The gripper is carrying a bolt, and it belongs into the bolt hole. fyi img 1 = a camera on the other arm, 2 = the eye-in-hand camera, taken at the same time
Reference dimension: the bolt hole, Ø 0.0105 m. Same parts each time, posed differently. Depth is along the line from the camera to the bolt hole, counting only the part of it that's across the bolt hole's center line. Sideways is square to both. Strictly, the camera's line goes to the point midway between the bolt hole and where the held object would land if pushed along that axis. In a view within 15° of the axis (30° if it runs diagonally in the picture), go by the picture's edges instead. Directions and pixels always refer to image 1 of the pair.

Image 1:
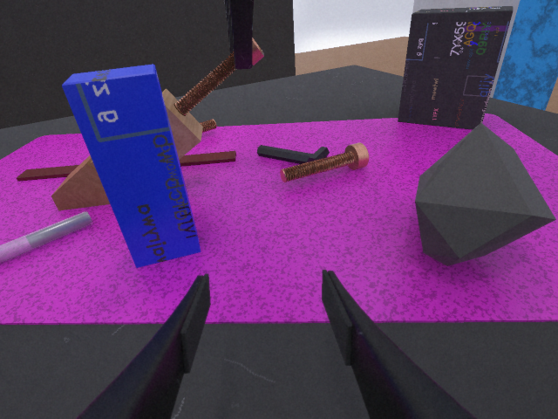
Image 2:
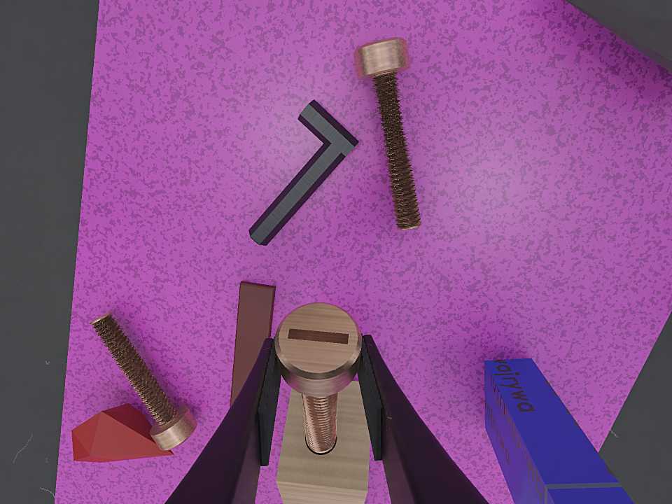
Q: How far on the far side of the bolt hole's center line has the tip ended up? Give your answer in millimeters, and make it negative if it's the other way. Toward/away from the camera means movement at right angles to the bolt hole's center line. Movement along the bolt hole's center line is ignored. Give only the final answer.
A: 0
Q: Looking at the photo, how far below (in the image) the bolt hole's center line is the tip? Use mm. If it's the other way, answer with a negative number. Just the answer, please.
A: 0

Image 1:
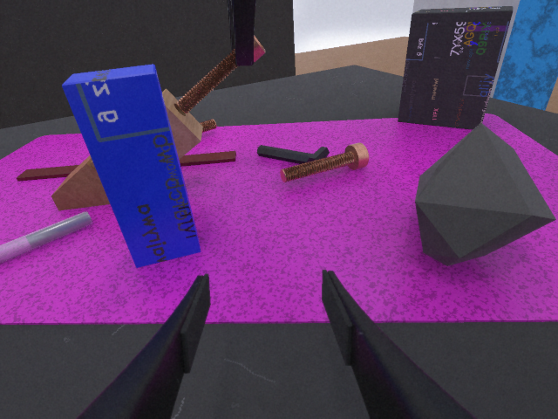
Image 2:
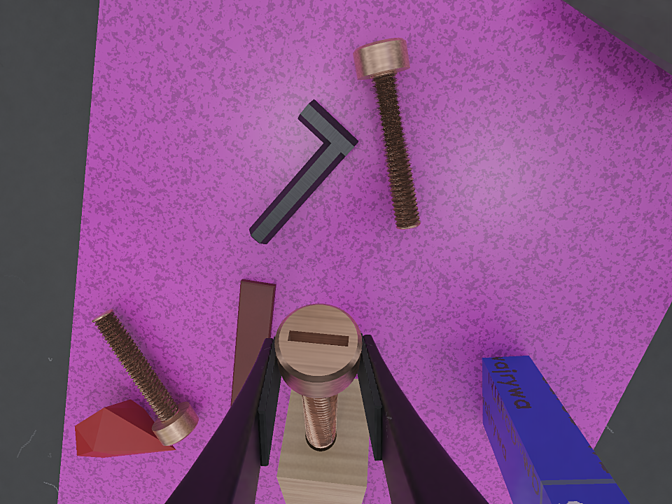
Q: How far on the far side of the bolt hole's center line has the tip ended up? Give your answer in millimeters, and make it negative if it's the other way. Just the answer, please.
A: 0
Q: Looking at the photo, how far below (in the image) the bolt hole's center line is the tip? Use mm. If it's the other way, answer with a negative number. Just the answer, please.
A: 0

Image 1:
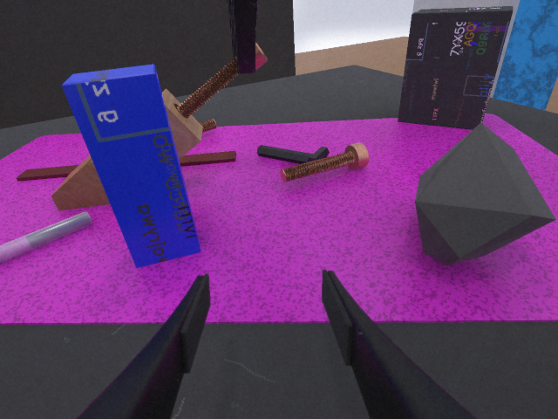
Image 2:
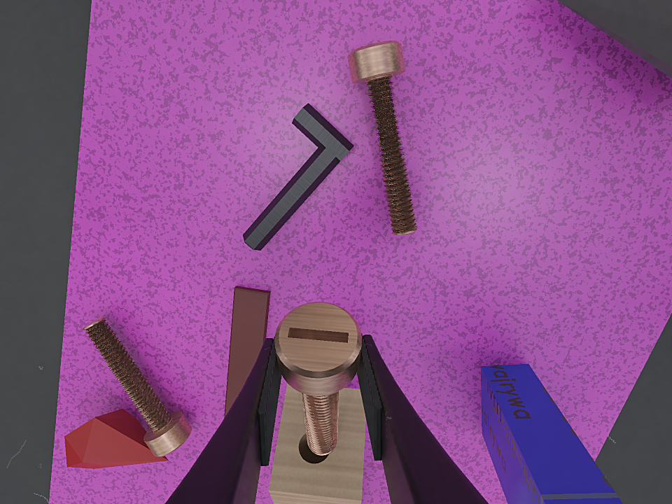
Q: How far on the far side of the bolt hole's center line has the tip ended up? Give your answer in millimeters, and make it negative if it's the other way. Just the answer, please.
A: -2
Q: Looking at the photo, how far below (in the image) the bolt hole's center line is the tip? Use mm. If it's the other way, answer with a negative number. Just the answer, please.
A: 2

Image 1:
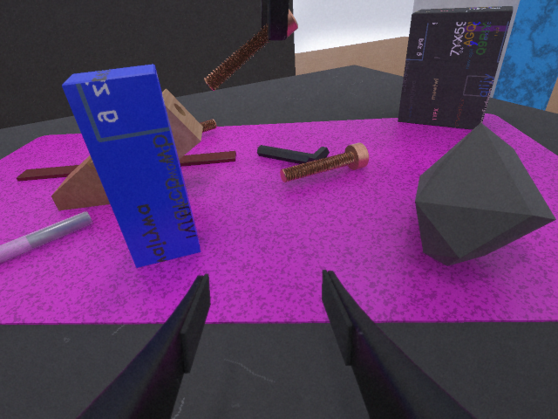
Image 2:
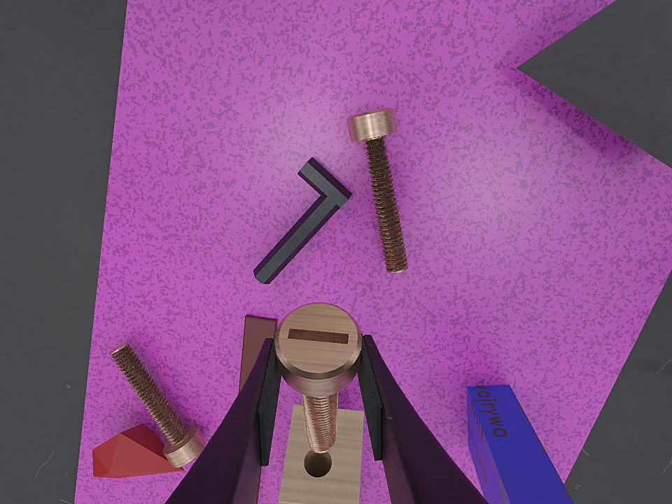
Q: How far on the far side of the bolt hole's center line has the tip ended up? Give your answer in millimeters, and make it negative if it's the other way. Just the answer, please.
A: -1
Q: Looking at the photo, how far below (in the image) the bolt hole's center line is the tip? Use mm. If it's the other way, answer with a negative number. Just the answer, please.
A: 1
